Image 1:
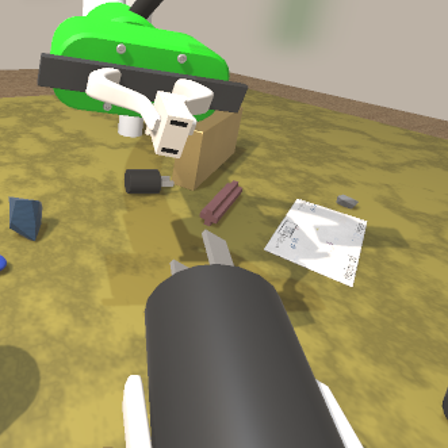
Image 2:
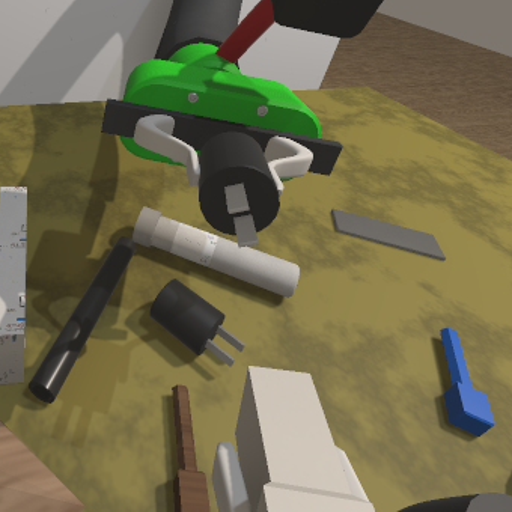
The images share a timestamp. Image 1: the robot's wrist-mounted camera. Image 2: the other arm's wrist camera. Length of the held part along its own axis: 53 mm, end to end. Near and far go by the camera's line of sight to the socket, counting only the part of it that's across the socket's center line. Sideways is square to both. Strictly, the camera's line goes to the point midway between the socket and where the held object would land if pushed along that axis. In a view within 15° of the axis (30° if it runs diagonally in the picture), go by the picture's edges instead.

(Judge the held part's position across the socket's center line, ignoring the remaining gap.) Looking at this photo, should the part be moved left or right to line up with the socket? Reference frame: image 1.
It should be moved right.
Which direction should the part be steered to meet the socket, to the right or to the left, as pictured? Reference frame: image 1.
It should be steered to the right.
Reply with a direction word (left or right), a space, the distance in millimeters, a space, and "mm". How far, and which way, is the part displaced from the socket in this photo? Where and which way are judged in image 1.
left 4.9 mm
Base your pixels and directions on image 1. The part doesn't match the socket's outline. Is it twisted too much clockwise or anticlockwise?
clockwise
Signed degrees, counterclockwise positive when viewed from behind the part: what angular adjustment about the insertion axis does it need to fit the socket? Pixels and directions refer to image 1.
+21
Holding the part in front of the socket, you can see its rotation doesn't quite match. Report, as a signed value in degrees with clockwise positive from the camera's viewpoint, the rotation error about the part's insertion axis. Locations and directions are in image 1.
+21 degrees
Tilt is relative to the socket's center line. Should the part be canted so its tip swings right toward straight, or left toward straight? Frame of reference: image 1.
Left
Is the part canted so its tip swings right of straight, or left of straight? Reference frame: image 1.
Right
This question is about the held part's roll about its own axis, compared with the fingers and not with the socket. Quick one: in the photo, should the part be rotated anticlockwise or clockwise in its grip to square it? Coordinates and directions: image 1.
It should be rotated anticlockwise in its grip.
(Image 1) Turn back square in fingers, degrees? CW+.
-30°
